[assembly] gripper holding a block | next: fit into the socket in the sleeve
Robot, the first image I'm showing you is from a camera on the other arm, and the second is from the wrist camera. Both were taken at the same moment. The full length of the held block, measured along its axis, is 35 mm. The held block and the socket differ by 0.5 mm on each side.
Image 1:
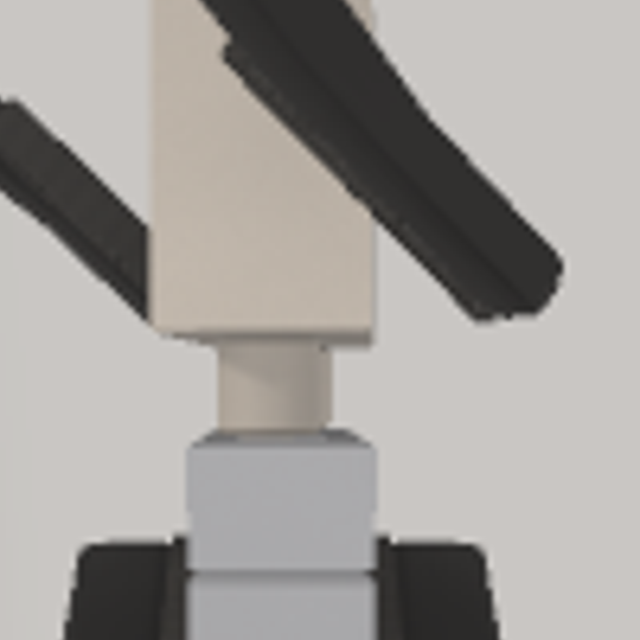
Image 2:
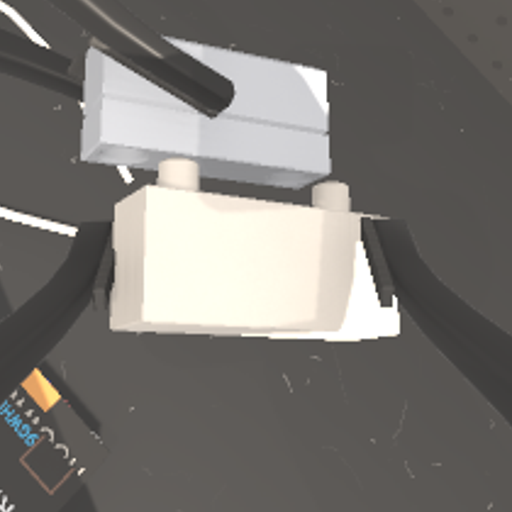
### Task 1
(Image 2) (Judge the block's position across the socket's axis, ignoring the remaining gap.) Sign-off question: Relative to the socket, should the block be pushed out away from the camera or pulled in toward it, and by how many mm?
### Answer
In toward the camera, 5.2 mm

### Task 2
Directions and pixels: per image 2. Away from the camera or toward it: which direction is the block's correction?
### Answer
Toward the camera.

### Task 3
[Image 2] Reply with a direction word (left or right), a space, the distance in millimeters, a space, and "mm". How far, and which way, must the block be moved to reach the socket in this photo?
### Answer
left 10.9 mm

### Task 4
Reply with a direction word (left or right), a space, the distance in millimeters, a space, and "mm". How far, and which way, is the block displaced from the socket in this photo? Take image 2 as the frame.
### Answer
right 10.9 mm

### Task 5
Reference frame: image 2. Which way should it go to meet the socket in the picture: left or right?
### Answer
Left
